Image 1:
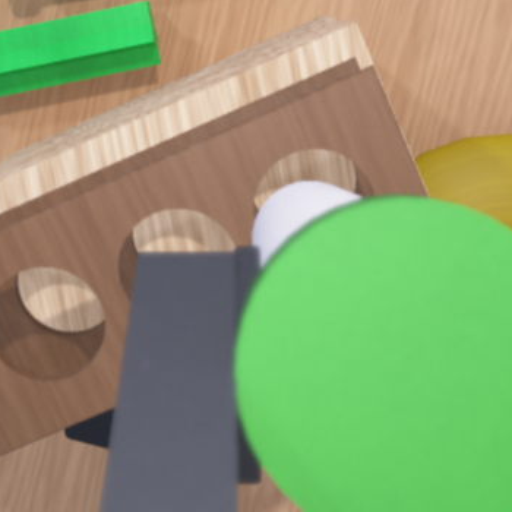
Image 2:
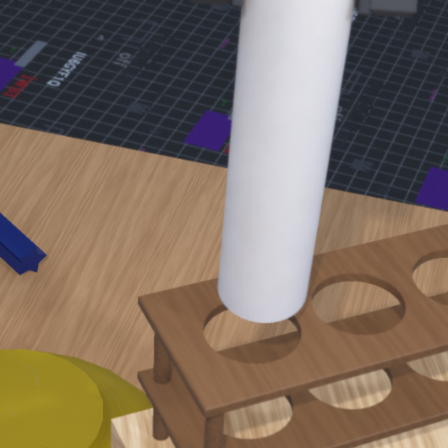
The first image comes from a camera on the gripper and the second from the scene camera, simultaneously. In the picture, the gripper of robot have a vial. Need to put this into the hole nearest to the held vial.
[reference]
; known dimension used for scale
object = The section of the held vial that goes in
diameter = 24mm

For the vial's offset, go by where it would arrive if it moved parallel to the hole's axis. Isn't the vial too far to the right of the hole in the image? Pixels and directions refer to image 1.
No
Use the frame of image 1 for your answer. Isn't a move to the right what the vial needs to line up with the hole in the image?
Yes
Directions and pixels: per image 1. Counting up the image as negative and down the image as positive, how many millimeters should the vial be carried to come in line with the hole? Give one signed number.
-4 mm
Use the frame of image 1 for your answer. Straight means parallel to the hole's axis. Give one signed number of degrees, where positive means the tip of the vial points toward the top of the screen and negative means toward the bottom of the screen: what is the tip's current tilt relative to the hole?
-9
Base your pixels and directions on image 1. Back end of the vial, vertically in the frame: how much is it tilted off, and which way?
9°, up
